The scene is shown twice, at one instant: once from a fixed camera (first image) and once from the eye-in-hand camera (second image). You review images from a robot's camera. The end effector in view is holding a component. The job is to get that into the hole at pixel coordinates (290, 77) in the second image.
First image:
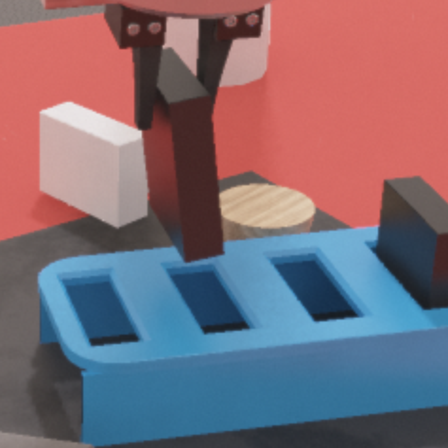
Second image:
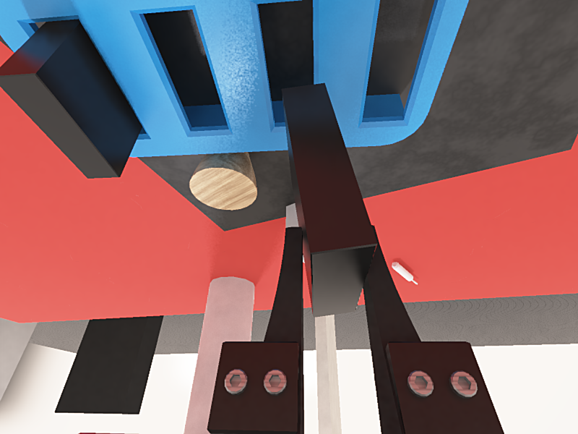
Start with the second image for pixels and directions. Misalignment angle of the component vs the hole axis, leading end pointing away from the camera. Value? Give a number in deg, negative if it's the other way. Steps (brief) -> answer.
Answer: If it were straight, the component would be seen about 41° from end-on
It's seen about 41° from end-on
Its back end leans 41 - 41 = 0°
Answer: 0

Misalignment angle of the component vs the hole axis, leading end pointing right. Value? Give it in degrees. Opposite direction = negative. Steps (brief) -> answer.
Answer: Leading end at (305, 139)
50 mm back along its center line: (326, 236)
If it were straight, that would be at (307, 238)
The difference has a component of 19.1 px right
At about 2.93 px/mm, that's 19.1 / 2.93 = 6.5 mm
Its back end leans asin(6.5 / 50) = 7° that way, so its leading end points left
Answer: -7

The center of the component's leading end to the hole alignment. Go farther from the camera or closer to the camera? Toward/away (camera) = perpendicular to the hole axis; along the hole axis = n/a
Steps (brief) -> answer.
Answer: The second image: leading end at (305, 139), hole at (290, 77)
The first image: leading end at (186, 229), hole at (209, 293)
Let g be the gap along the axis, d the offset away from the second image's camera, and s the offset to the right in the second image
s ≈ 6.6 mm
In the second image it looks 24.4 mm out along the axis: 0.51 g + 0.86 d - 0.04 s = 24.4
In the first image it looks 25.3 mm out along the axis: 0.87 g + 0.47 d - 0.13 s = 25.3
Solving: g = 21.4 mm, d = 16.0 mm
Answer: Closer

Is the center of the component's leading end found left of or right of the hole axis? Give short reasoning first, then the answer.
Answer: Leading end at (305, 139), hole at (290, 77)
Gap along the axis ≈ 21.4 mm
Pushed straight in, it lands at (304, 108)
Its miss has a component of 14.6 px right
Scale that way ≈ 2.2 px/mm
Offset = 14.6 / 2.2 = 6.6 mm
Answer: Right

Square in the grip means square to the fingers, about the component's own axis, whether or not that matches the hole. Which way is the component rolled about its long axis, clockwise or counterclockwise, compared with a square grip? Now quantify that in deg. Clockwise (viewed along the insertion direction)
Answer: 0°

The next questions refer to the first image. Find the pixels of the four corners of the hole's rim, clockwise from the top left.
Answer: (165, 264), (213, 259), (257, 325), (205, 331)

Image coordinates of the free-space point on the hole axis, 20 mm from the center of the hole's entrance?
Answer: (211, 249)

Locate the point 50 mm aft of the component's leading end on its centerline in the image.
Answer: (174, 118)

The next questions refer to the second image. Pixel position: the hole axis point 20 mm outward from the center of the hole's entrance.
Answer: (289, 105)

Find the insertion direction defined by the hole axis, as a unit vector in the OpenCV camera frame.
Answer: [0.02, -0.83, 0.56]

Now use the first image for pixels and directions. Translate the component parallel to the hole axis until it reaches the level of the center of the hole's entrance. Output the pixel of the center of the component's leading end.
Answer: (184, 276)

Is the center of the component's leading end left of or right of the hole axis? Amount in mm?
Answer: Left, 10.5 mm

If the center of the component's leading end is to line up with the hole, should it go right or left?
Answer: Right
